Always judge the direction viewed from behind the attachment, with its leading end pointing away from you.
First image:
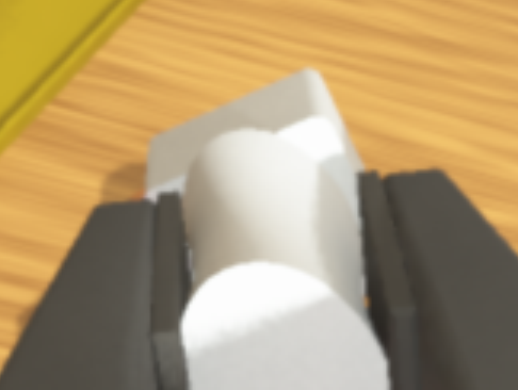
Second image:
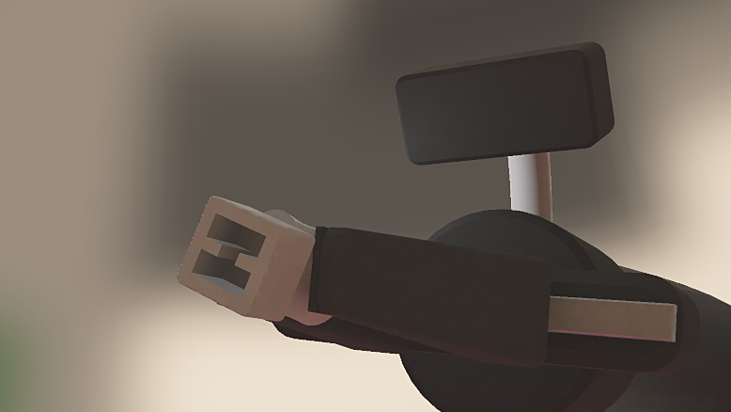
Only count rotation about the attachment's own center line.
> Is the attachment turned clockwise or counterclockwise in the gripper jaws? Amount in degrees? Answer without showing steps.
counterclockwise, 19°
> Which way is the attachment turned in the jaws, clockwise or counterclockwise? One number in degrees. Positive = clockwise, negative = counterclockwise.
-19
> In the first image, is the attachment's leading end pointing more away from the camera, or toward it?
away
